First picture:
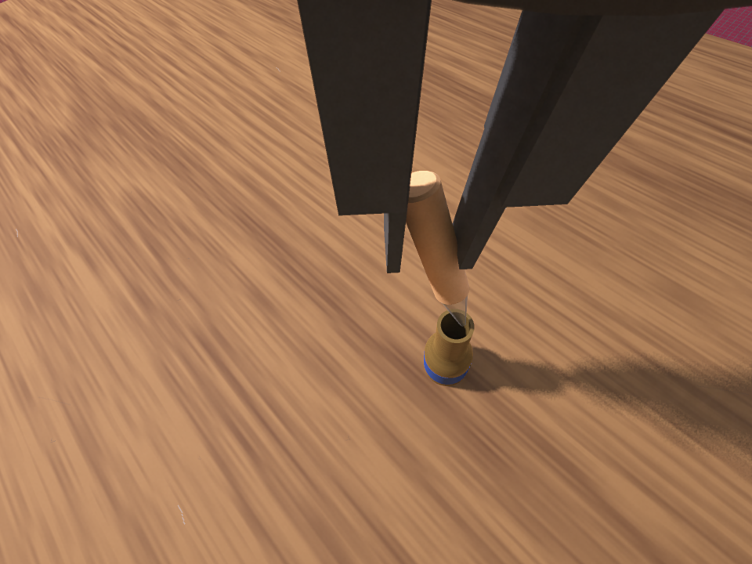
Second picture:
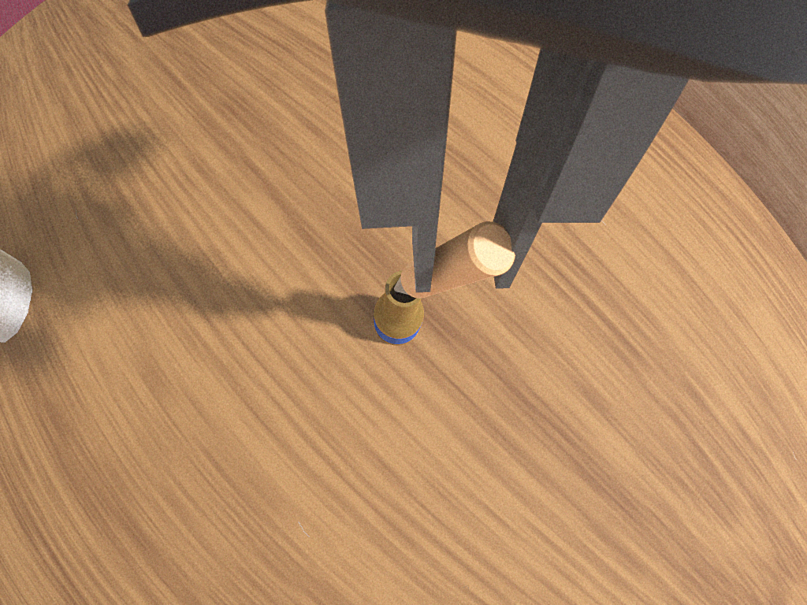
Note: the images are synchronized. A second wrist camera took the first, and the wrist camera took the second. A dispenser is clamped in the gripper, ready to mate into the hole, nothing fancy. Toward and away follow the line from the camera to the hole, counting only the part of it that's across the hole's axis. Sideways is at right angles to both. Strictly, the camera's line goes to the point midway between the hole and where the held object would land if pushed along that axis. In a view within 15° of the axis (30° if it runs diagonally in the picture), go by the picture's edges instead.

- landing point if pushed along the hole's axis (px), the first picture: [462, 324]
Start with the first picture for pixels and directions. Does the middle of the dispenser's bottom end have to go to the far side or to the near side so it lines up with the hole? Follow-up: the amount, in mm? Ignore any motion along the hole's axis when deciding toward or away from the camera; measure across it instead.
1.4 mm to the near side
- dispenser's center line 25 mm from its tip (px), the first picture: [451, 289]
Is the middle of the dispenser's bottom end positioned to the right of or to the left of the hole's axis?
right
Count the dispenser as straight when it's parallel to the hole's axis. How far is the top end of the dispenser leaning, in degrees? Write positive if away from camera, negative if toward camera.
+5°
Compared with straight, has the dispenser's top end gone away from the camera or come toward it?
Away
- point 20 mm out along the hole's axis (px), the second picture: [408, 270]
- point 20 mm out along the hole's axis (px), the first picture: [460, 305]
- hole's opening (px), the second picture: [404, 288]
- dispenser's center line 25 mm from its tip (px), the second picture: [419, 279]
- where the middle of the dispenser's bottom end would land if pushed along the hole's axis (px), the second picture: [396, 289]
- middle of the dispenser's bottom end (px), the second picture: [396, 288]
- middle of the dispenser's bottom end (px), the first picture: [462, 324]
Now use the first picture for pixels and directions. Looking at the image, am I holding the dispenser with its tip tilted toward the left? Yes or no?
No
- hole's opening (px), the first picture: [455, 325]
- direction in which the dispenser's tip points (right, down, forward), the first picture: [0.34, 0.60, 0.72]
